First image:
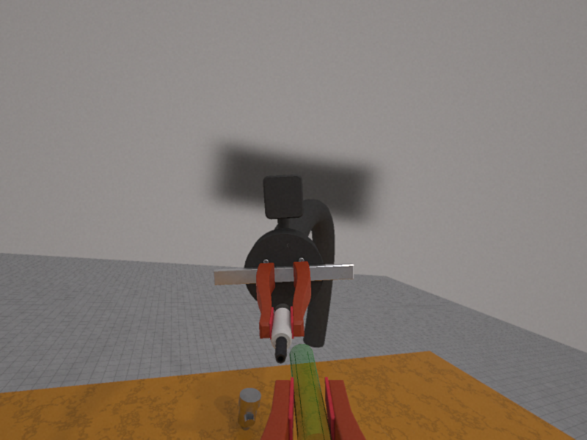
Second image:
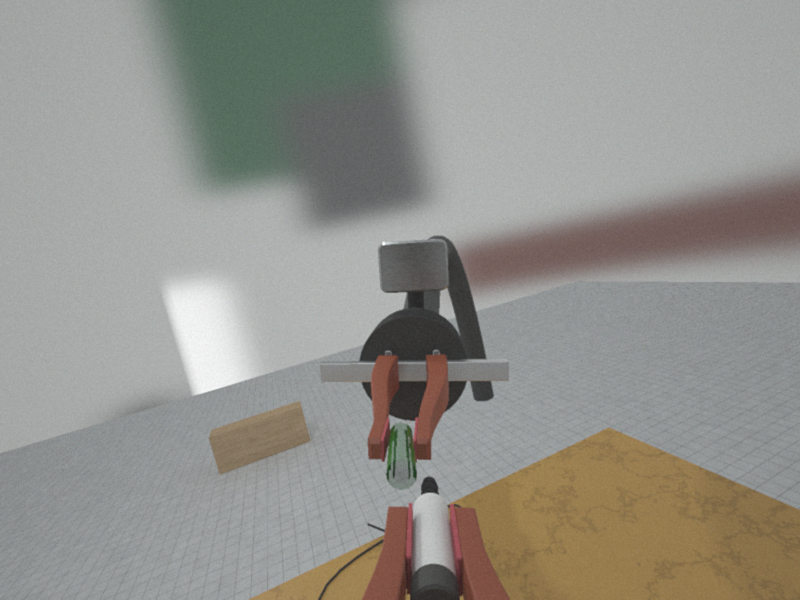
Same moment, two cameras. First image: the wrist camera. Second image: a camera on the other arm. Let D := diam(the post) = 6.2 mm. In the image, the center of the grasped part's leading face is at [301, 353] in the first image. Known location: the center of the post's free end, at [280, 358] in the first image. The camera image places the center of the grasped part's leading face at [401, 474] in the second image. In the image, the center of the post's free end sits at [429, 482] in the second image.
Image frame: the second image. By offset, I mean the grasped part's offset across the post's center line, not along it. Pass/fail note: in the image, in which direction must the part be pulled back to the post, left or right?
Right

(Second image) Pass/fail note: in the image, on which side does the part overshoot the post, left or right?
Left
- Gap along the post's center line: 0.7 mm
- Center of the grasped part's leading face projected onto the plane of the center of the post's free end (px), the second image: [401, 475]
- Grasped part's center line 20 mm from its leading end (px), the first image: [306, 386]
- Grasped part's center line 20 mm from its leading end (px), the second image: [401, 453]

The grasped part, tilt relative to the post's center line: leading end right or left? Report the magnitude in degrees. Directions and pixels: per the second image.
3° right

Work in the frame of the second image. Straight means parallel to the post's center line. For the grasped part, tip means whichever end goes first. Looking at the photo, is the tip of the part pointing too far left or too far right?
It's pointing too far right.
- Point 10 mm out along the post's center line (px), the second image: [428, 468]
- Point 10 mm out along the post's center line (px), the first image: [280, 372]

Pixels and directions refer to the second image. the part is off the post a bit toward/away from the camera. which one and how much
toward, 2.3 mm

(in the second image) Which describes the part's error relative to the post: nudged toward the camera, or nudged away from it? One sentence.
It's nudged toward the camera.
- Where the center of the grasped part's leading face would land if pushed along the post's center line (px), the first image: [301, 352]
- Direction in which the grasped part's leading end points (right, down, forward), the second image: [0.00, -0.03, -1.00]

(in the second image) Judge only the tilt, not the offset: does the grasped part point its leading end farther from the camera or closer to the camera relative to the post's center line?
Closer

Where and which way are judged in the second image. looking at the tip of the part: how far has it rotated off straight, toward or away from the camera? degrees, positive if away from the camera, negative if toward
-5°
